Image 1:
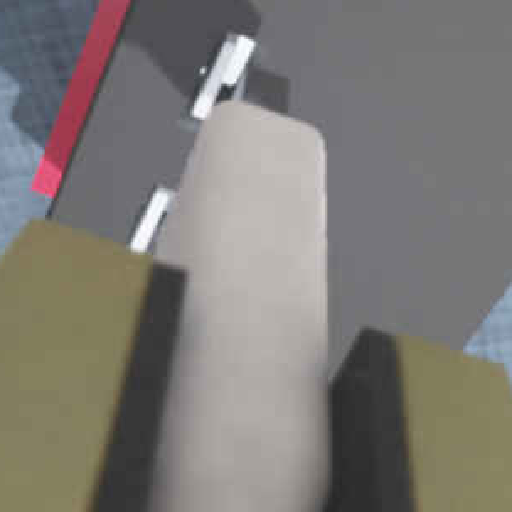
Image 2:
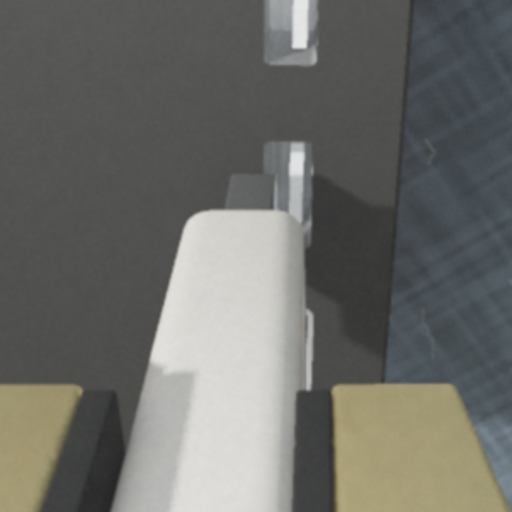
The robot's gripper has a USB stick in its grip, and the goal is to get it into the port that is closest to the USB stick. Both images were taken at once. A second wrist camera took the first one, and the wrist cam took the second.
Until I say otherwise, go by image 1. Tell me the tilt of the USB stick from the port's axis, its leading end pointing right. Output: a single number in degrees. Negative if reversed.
-1
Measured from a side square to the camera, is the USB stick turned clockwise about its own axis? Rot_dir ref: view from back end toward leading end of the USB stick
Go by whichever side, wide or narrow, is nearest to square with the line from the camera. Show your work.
Across its leading end, its midline runs from [226, 112] to [268, 127]
Square to the camera, that would run from [225, 117] to [270, 122]
So it's rolled about 14° clockwise
Answer: Yes
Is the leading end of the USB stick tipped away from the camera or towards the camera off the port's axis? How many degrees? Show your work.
If it were straight, the USB stick would be seen about 33° from end-on
It's seen about 31° from end-on
Its back end leans 33 - 31 = 2° towards the camera, so its leading end points away from the camera
Answer: 2° away
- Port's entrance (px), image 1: [222, 88]
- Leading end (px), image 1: [247, 120]
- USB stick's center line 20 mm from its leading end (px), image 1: [231, 250]
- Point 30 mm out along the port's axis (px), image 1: [179, 293]
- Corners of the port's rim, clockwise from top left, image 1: [221, 29], [269, 48], [223, 143], [177, 125]
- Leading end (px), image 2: [256, 225]
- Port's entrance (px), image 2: [287, 196]
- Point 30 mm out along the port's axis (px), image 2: [277, 377]
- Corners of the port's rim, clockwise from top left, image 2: [263, 141], [313, 142], [310, 248], [262, 247]
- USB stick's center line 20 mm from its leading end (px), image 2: [240, 351]
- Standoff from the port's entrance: 5.1 mm
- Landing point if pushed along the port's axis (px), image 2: [259, 201]
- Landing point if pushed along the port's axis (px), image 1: [251, 93]
